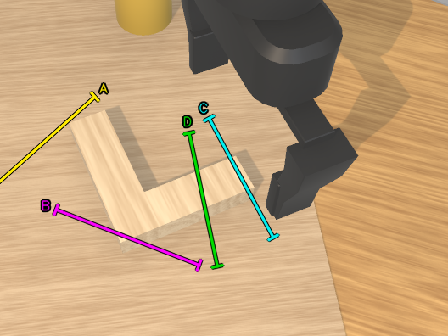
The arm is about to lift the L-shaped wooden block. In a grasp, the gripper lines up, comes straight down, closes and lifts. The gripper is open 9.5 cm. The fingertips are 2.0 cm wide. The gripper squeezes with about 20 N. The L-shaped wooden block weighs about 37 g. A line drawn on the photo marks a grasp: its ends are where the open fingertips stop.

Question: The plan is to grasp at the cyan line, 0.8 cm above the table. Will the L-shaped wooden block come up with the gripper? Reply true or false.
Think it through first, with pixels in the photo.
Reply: Open fingertips: (209, 118) and (273, 237)
Way in: clear.
The fingers overlap it by 0.7 cm from their tips.
Width at the pads: 2.5 cm
Once gripped, the pads press on it head-on.
Weight: about 37 g
Center of mass: (147, 185), 5.7 cm horizontally from the middle of where it's gripped
The pads can hold that.
Answer: true
